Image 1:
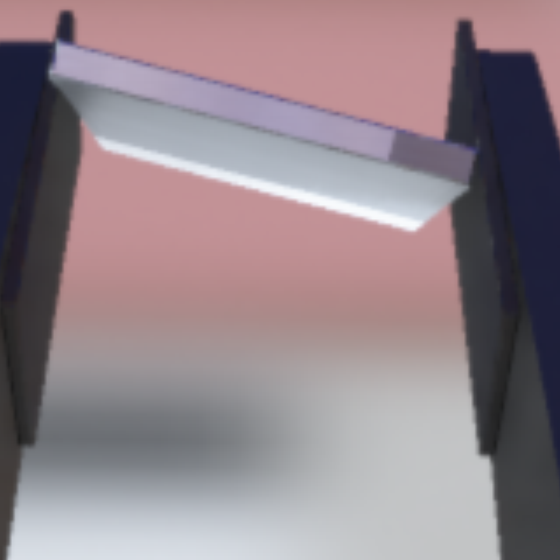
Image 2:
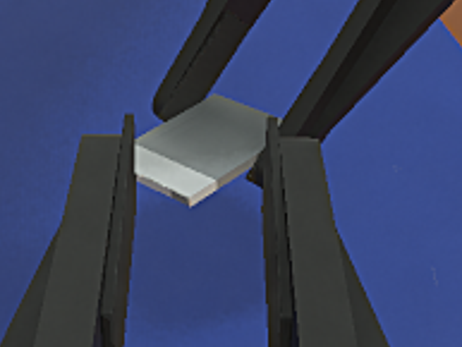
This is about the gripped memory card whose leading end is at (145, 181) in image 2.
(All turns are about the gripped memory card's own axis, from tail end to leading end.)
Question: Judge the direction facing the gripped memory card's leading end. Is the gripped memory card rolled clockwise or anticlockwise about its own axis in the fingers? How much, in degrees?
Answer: anticlockwise, 14°
